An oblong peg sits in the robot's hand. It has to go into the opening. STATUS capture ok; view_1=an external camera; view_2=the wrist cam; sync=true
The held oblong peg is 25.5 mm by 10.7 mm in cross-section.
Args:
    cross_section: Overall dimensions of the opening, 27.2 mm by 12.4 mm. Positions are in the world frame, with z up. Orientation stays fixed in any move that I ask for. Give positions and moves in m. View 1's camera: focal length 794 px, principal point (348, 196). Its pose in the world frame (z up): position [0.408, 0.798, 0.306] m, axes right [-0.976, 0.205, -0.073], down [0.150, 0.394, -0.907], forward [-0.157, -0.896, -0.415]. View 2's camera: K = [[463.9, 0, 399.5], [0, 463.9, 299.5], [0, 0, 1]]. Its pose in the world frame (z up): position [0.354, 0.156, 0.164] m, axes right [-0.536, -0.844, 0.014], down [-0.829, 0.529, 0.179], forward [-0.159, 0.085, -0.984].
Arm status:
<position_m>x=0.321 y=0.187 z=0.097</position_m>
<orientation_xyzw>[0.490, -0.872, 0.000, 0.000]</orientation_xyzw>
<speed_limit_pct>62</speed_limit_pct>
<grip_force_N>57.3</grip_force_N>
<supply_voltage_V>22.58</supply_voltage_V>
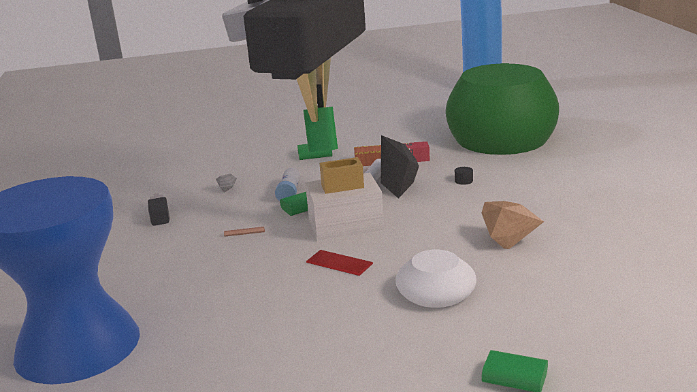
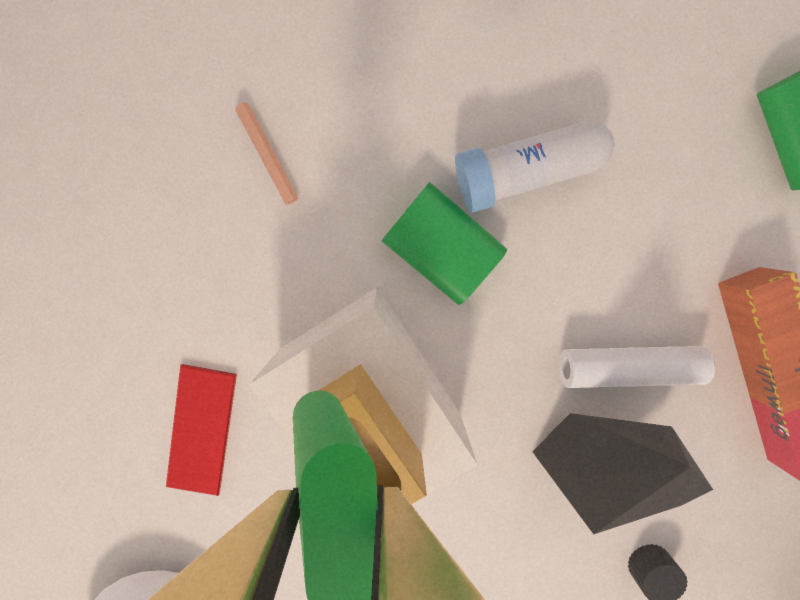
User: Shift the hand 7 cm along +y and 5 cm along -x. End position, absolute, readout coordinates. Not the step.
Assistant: x=0.271 y=0.257 z=0.097
